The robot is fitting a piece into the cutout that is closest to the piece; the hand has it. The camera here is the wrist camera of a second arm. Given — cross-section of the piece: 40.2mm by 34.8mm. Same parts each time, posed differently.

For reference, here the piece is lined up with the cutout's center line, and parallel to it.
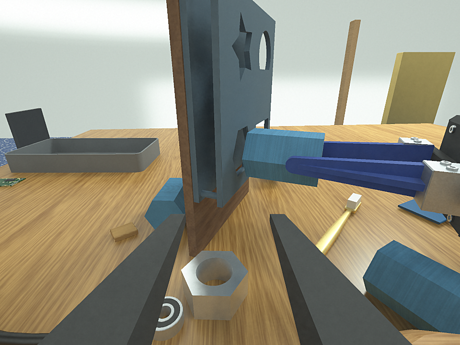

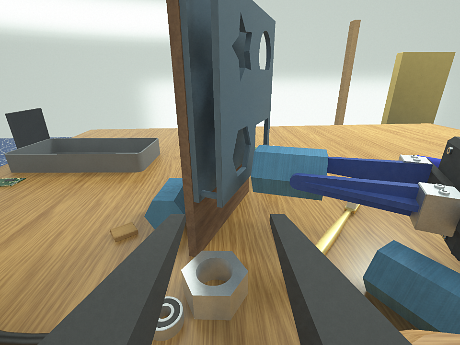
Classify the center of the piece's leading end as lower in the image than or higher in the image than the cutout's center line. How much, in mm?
lower, 12.6 mm
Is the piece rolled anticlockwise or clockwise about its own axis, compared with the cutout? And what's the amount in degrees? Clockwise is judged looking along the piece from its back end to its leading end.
0°
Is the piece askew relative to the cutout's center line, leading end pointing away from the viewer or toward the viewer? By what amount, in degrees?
toward, 5°

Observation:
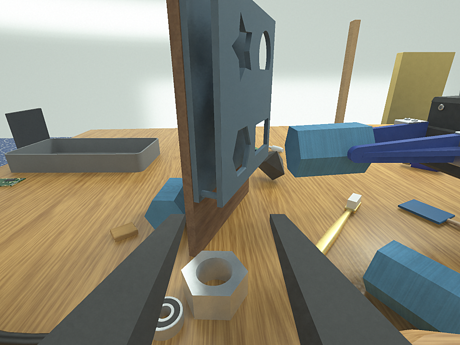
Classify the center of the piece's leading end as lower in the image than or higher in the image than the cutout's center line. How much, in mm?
higher, 3.8 mm
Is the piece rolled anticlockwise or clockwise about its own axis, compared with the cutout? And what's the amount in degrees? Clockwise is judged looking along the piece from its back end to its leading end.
clockwise, 1°
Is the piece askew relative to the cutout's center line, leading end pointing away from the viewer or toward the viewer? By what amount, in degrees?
toward, 25°

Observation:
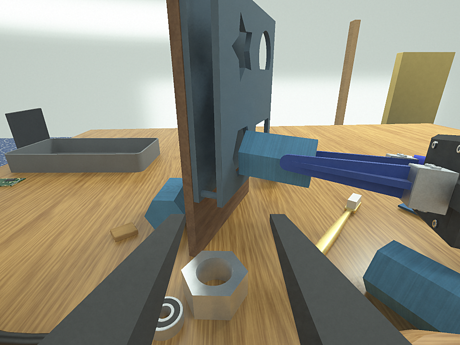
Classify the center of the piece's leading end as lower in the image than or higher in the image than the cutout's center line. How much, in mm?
lower, 1.1 mm
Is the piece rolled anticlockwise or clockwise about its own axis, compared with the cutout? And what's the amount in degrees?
clockwise, 18°
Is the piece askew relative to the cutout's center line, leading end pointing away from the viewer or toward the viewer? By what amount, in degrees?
toward, 1°

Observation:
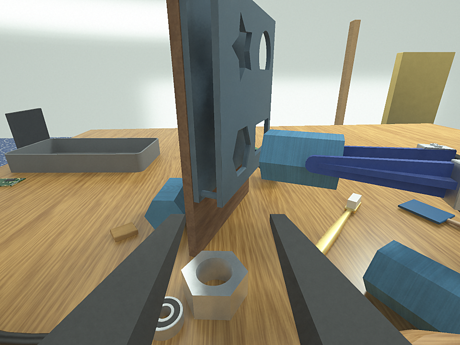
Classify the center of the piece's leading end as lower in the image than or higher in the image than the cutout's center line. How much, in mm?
lower, 0.2 mm
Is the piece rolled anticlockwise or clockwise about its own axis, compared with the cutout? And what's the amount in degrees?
0°
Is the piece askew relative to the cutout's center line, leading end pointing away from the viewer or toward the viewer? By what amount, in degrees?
toward, 1°

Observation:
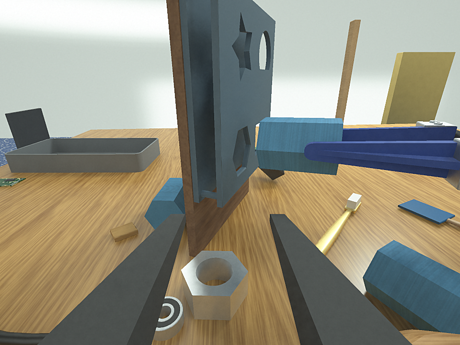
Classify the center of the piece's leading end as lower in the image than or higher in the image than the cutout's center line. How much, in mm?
higher, 8.3 mm
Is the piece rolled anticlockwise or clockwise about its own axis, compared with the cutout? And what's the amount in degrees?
anticlockwise, 1°
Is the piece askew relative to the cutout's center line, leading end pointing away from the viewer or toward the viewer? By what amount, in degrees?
toward, 1°

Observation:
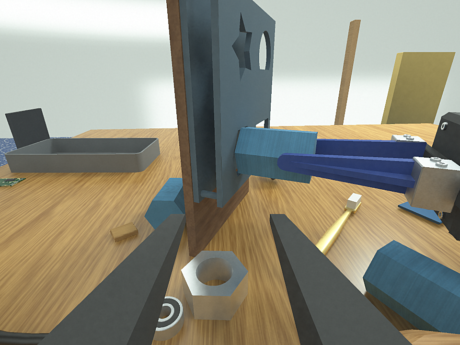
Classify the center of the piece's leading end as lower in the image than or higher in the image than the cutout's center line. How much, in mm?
higher, 1.3 mm
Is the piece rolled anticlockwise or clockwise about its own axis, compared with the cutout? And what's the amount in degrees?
clockwise, 8°
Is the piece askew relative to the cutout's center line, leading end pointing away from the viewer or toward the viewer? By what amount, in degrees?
0°
